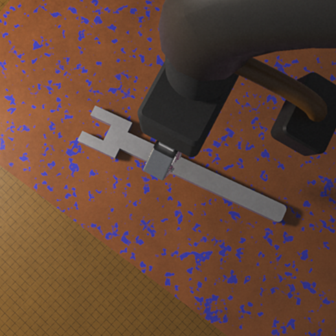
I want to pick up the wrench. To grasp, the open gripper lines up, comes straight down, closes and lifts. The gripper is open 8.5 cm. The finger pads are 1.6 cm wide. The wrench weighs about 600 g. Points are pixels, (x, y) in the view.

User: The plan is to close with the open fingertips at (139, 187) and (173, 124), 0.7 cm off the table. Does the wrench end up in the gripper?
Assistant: Yes
